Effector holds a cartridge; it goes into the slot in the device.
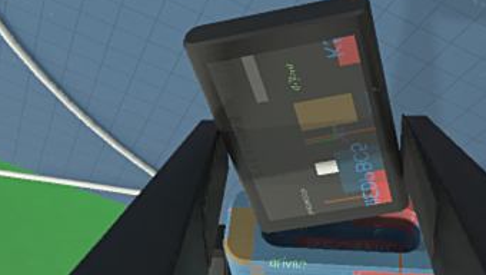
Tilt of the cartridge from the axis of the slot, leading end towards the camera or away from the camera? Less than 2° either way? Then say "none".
towards
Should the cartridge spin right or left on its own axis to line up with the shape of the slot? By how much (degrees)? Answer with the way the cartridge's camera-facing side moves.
4.9° left
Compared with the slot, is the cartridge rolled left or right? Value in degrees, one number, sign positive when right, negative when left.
+4.9
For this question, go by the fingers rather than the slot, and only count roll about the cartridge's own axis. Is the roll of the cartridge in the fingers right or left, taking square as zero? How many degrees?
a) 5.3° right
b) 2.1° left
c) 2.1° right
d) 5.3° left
b
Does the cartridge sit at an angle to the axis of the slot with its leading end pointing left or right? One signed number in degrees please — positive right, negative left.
+14.8
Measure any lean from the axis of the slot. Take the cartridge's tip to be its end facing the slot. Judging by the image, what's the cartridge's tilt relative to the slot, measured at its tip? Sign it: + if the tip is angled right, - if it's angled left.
14.8°
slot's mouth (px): (341, 227)
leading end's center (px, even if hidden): (333, 211)
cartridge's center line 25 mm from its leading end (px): (311, 140)
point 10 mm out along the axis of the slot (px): (342, 211)
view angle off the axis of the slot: 24.0°
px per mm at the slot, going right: 3.7
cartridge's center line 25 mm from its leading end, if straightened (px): (336, 164)
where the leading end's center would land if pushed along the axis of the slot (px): (332, 226)
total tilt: 21.9°
